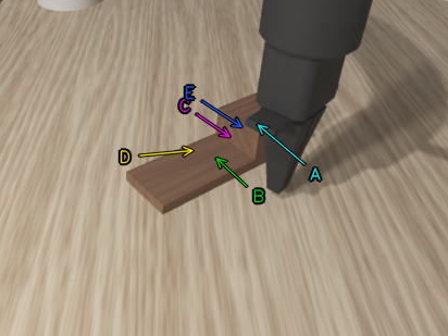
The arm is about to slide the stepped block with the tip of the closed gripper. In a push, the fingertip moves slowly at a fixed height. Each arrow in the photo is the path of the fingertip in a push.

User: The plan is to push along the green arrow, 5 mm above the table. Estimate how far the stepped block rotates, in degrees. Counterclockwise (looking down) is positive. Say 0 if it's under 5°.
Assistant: -23
